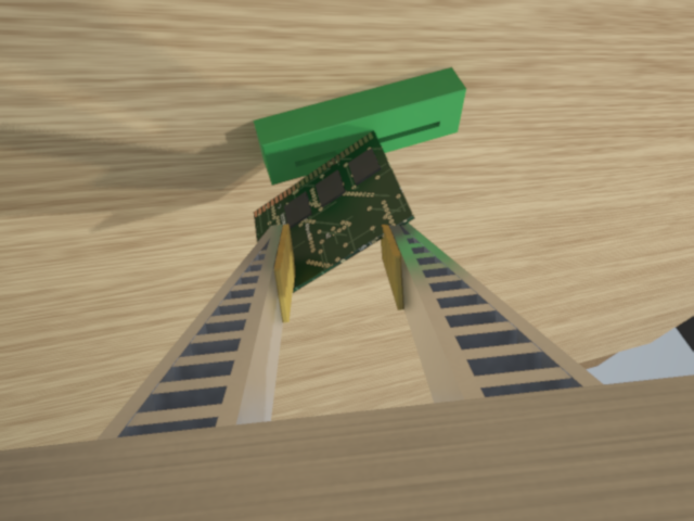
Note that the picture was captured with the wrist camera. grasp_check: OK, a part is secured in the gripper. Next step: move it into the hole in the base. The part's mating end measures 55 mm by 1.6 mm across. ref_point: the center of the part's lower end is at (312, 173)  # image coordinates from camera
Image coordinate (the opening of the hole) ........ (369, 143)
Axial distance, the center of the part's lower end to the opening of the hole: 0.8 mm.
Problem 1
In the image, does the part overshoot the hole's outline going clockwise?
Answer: No.

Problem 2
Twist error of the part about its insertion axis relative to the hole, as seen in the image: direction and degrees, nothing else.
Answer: counterclockwise 27°
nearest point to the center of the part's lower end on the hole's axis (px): (369, 145)
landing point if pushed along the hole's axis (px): (311, 171)

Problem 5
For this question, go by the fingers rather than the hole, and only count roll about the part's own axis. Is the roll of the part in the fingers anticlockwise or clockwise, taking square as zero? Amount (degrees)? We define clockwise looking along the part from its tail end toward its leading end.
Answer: anticlockwise, 29°

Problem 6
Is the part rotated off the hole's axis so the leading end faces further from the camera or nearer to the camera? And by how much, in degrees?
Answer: further, 16°

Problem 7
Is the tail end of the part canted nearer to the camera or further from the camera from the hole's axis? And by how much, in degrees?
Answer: nearer, 16°
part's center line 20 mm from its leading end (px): (321, 206)
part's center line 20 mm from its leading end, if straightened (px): (328, 215)
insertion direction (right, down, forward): [-0.32, -0.80, 0.50]
